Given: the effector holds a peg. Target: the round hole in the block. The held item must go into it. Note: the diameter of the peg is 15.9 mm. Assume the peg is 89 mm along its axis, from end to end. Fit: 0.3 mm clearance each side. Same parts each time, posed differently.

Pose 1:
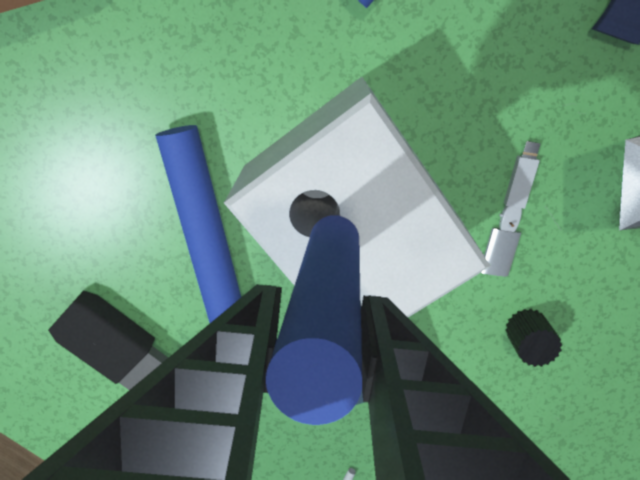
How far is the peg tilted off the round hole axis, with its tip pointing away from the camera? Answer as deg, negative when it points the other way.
7.1
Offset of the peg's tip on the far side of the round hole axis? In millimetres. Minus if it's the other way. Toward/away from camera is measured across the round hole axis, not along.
7.7
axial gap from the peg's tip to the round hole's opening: 2.2 mm

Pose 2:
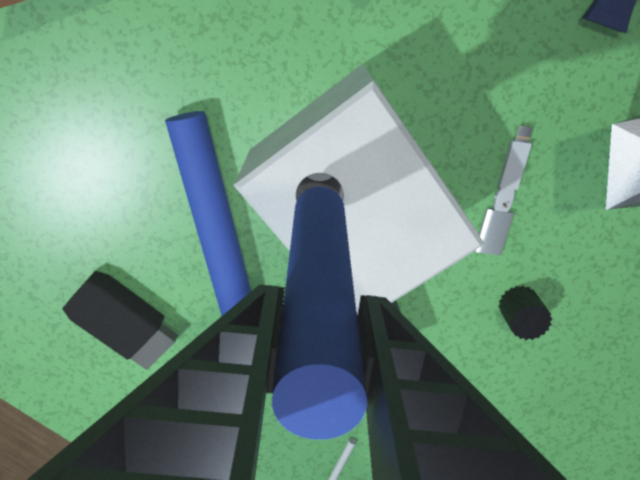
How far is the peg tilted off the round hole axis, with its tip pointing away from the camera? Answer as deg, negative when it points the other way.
0.0
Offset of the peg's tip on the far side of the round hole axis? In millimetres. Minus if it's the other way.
0.0
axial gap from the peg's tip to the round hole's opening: 13.7 mm

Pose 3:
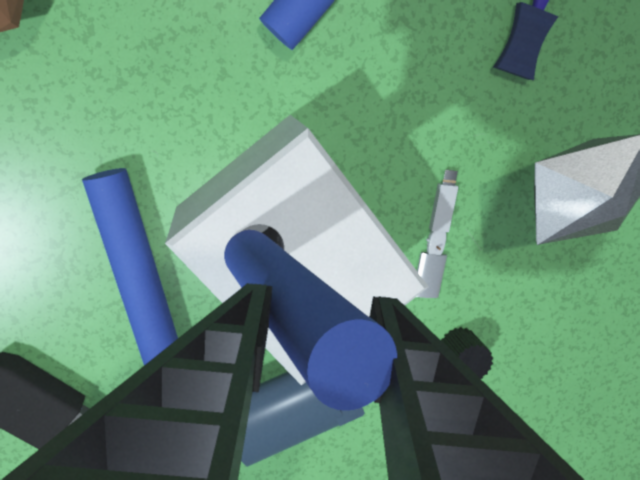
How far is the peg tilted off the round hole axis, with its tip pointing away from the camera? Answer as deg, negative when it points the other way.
5.6
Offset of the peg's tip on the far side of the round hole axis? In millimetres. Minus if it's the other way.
0.5
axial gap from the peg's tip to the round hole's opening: 2.2 mm

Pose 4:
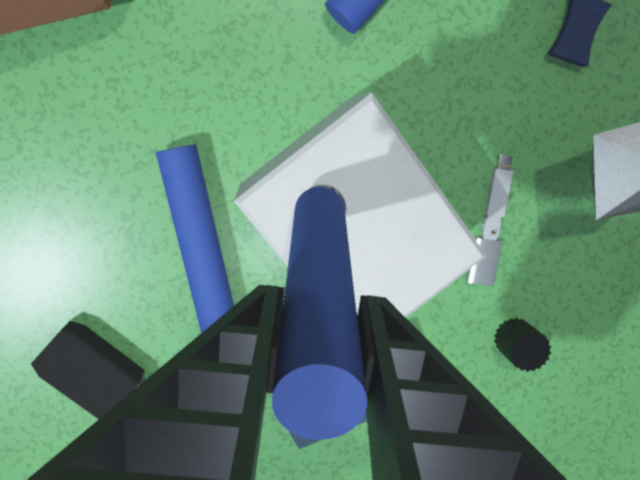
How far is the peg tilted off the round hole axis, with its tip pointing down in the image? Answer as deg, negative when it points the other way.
-11.4
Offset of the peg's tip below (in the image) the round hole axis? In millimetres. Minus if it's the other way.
-1.2
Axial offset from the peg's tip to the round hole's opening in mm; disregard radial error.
Unclear when looking along the axis: probably 7 to 26 mm. A look from the side would help.

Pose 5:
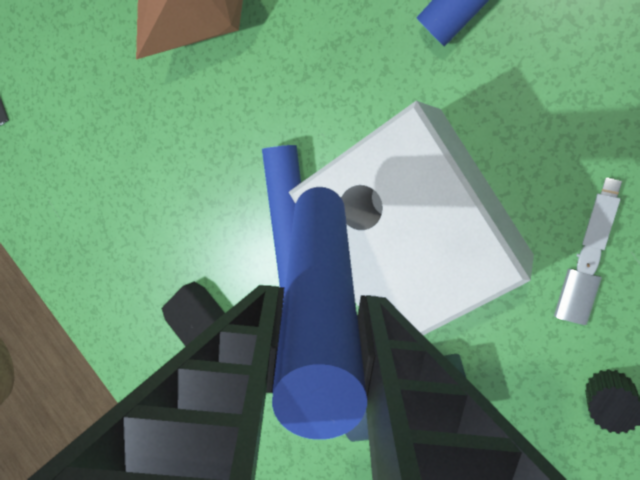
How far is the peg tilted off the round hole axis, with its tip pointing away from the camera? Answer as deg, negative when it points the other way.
16.5
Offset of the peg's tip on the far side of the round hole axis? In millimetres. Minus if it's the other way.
4.3
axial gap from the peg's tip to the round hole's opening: 26.0 mm

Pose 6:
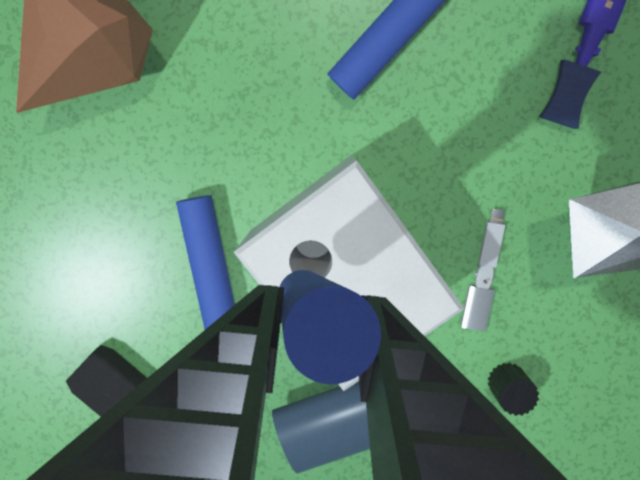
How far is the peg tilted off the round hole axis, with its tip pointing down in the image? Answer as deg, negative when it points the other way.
12.6
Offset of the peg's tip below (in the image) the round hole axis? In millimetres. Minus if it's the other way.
3.8
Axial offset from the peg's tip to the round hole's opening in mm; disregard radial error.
Unclear when looking along the axis: probably 26 to 48 mm. A look from the side would help.

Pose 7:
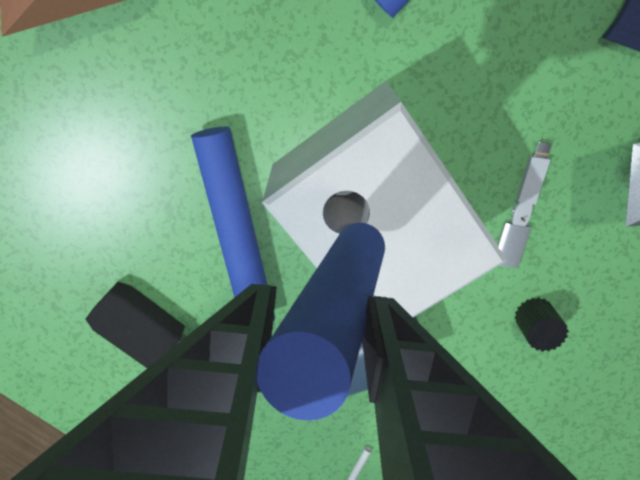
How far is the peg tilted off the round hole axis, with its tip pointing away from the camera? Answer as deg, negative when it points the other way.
12.2
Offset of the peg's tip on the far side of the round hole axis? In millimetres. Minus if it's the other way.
5.5
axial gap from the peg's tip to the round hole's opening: 17.0 mm
